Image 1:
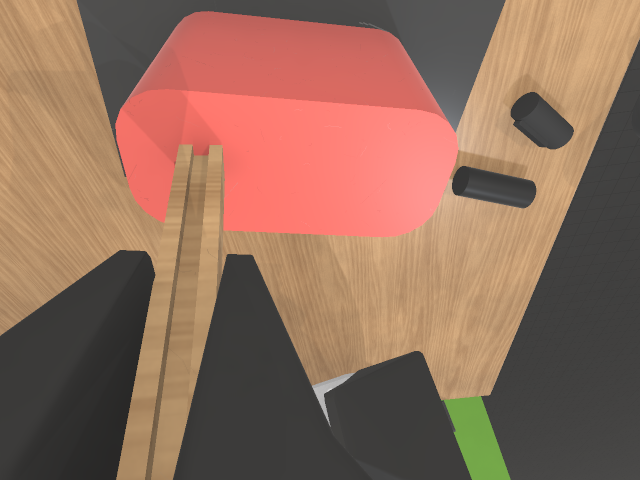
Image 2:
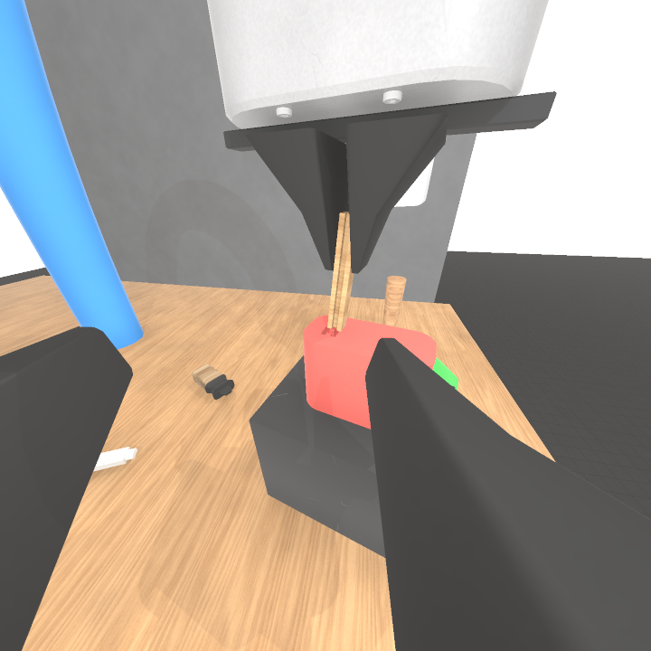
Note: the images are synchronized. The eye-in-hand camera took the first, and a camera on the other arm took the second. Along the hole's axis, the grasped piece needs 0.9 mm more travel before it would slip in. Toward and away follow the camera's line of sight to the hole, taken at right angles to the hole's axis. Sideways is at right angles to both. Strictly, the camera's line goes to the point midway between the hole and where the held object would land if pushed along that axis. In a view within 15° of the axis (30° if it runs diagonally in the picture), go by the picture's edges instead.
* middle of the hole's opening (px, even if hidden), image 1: [198, 180]
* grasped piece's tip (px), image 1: [203, 162]
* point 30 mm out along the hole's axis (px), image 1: [164, 297]
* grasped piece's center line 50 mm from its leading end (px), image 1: [176, 424]
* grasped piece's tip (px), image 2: [336, 326]
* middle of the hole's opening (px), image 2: [330, 331]
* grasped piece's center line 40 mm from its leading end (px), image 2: [346, 253]
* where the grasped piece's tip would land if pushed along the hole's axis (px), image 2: [336, 327]
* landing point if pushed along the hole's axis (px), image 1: [203, 160]
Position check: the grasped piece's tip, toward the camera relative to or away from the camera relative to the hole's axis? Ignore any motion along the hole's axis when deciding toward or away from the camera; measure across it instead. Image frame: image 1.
toward
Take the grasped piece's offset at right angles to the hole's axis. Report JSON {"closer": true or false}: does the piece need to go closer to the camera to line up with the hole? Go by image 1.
{"closer": false}
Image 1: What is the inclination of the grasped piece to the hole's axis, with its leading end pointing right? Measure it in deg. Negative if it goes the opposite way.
-5
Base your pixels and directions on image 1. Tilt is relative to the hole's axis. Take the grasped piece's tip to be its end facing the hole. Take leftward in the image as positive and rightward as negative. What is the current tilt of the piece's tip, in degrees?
5°
